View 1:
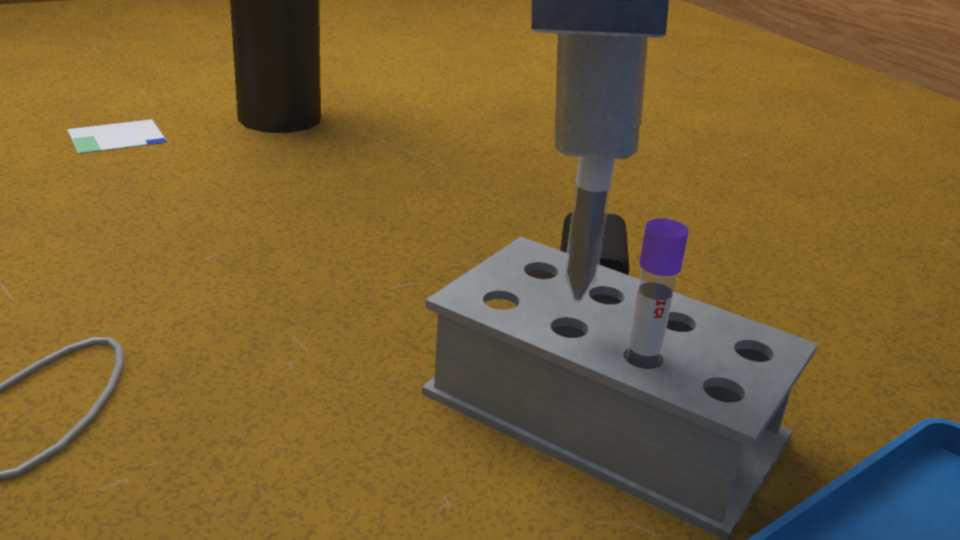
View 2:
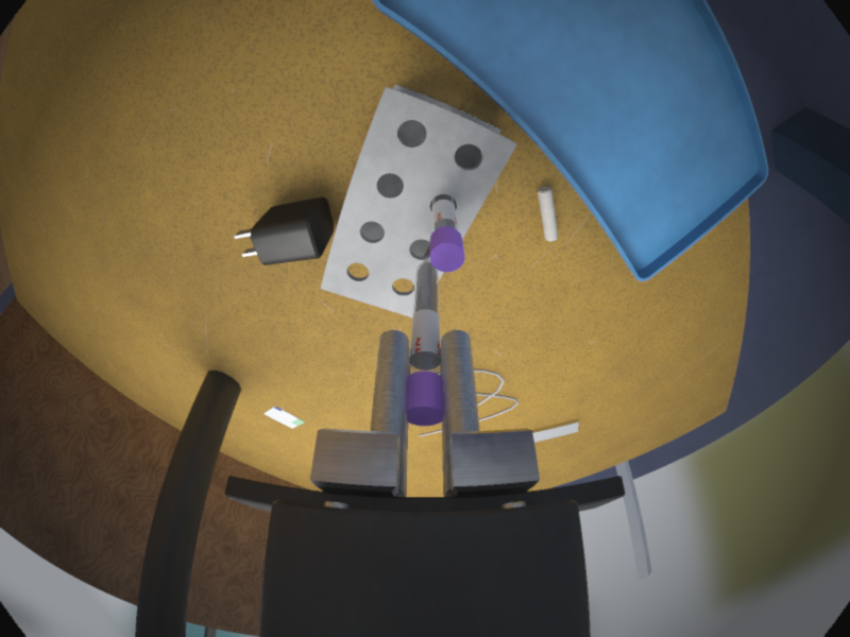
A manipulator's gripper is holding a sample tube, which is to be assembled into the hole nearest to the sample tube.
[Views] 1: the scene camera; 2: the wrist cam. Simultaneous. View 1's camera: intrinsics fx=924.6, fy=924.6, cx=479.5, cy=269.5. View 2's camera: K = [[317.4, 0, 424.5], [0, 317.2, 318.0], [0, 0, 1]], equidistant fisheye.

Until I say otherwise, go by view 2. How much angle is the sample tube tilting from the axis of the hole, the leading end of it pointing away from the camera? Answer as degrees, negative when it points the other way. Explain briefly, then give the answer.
Leading end at (427, 260)
50 mm back along its center line: (425, 344)
If it were straight, that would be at (425, 344)
The difference has a component of 0.0 px nearer to the camera
At about 2.0 px/mm, that's 0.0 / 2.0 = 0.0 mm
Its tail end leans asin(0.0 / 50) = 0° that way
Answer: 0

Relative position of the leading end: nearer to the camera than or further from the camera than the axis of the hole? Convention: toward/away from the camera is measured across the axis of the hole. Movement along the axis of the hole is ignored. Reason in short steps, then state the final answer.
View 2: leading end at (427, 260), hole at (421, 249)
View 1: leading end at (577, 300), hole at (569, 327)
Let g be the gap along the axis, d the offset away from view 2's camera, and s the offset to the right in view 2
s ≈ 2.9 mm
In view 2 it looks 4.7 mm out along the axis: 0.52 g + 0.85 d - 0.02 s = 4.7
In view 1 it looks 8.2 mm out along the axis: 0.84 g + 0.04 d - 0.53 s = 8.2
Solving: g = 11.7 mm, d = -1.5 mm
Answer: Nearer
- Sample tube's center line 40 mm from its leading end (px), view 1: (594, 177)
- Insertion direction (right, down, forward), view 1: [-0.07, 0.87, 0.49]
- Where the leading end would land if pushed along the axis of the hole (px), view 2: (427, 247)
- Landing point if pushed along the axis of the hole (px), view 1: (572, 333)
